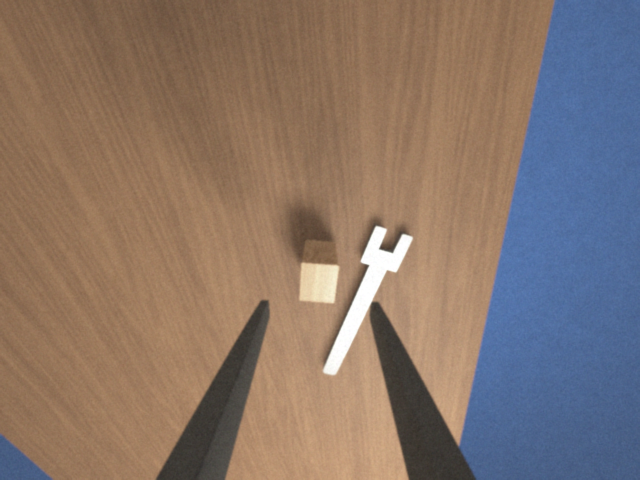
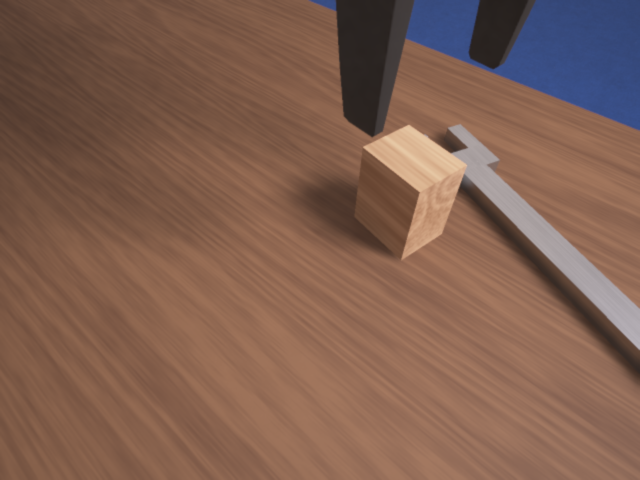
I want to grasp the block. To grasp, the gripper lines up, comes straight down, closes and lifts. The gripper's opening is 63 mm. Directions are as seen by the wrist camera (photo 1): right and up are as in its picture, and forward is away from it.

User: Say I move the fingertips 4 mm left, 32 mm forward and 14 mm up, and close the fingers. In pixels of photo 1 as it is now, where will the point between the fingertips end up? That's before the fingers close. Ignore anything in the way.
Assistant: (314, 276)

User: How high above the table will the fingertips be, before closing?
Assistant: 35 mm

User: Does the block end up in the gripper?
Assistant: Yes
